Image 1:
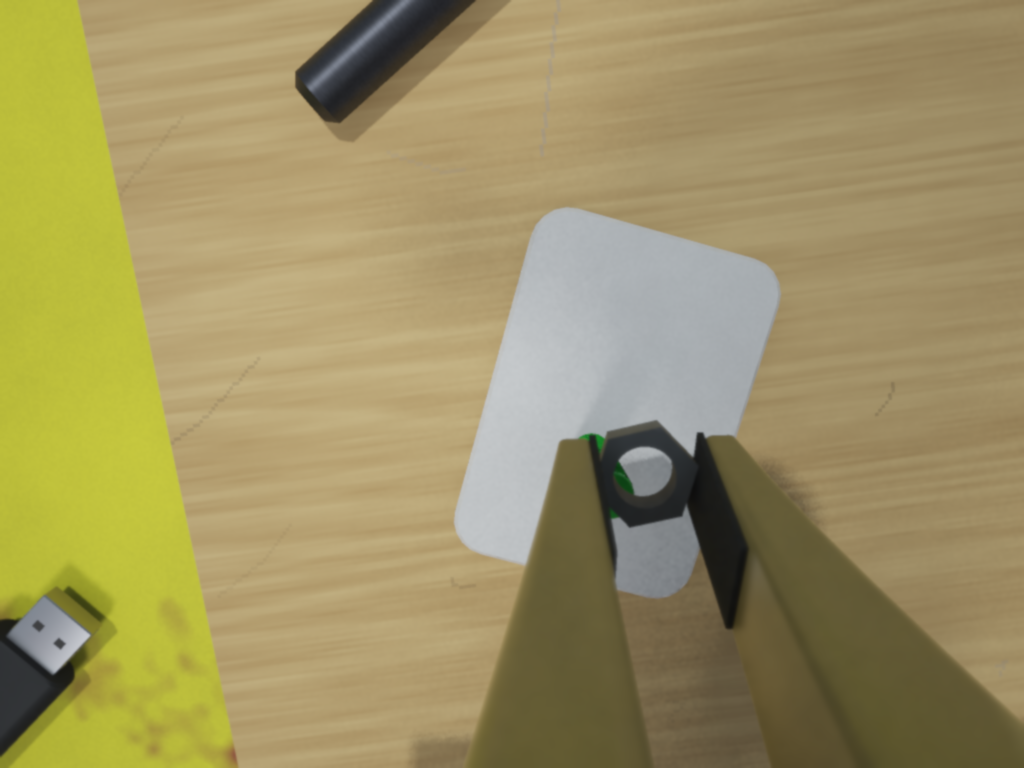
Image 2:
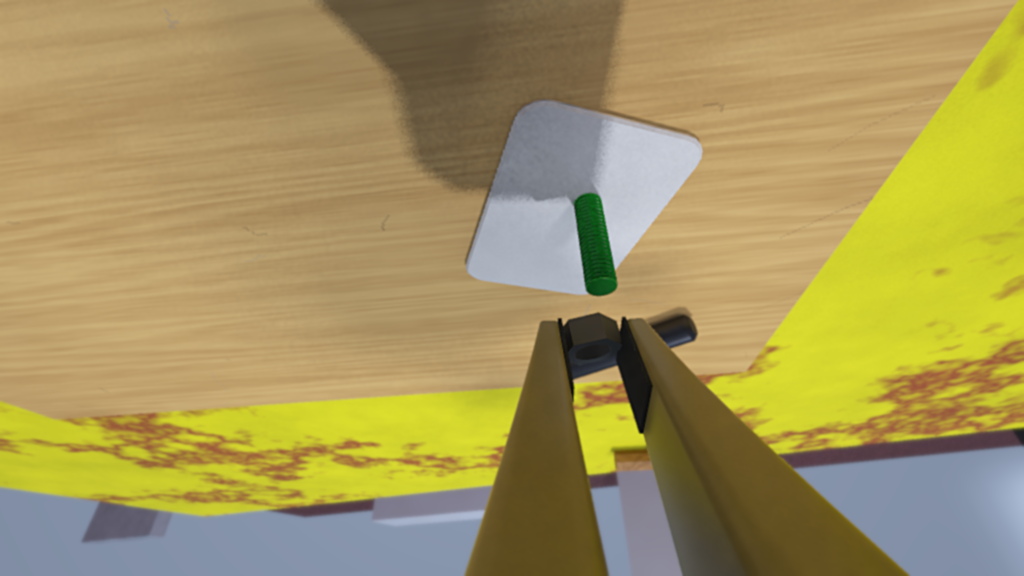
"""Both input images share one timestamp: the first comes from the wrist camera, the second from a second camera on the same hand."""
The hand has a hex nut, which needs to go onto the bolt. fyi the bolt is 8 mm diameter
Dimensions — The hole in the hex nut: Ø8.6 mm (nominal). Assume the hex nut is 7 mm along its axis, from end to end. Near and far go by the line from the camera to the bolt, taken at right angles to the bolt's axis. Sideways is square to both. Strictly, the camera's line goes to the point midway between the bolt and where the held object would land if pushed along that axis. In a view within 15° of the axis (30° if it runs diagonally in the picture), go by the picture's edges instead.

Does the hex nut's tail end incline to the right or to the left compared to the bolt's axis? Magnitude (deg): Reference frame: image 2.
right, 6.1°
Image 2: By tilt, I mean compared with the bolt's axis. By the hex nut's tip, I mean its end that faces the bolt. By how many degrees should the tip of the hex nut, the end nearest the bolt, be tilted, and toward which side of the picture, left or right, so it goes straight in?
6.1° to the right
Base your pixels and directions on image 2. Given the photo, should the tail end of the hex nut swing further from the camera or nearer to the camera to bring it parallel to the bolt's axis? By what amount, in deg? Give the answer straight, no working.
nearer, 3.9°
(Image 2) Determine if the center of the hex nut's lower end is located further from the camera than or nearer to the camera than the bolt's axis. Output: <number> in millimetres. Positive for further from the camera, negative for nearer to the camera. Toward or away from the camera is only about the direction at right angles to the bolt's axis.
5
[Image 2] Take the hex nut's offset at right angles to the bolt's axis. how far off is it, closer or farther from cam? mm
farther, 5 mm
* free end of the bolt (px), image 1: [610, 496]
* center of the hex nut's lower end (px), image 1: [642, 467]
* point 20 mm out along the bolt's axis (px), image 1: [630, 541]
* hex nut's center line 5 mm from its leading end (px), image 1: [644, 474]
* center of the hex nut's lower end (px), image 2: [585, 326]
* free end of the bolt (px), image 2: [601, 288]
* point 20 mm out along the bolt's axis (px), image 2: [614, 364]
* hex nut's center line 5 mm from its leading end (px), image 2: [590, 345]
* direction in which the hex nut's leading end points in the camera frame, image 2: [-0.14, -0.84, 0.53]
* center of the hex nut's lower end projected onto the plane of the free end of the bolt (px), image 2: [582, 302]
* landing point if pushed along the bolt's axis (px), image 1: [634, 455]
